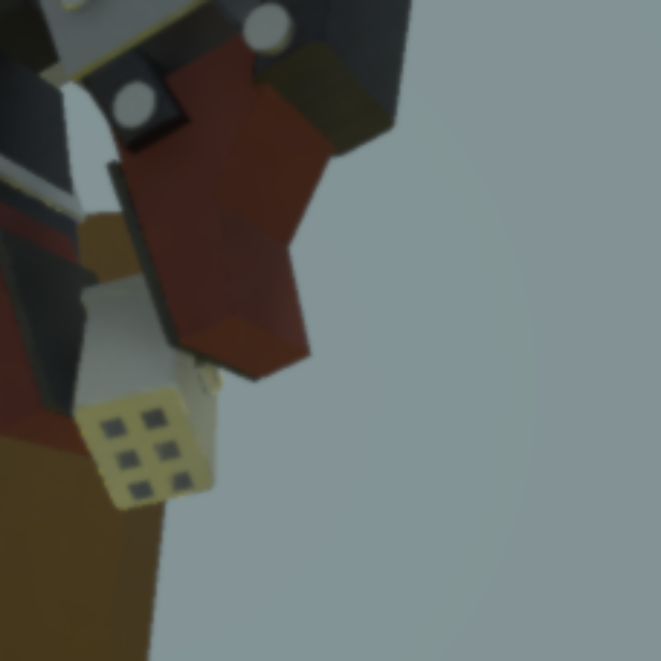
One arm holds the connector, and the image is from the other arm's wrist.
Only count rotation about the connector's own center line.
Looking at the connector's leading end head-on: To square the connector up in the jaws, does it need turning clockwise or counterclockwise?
Counterclockwise
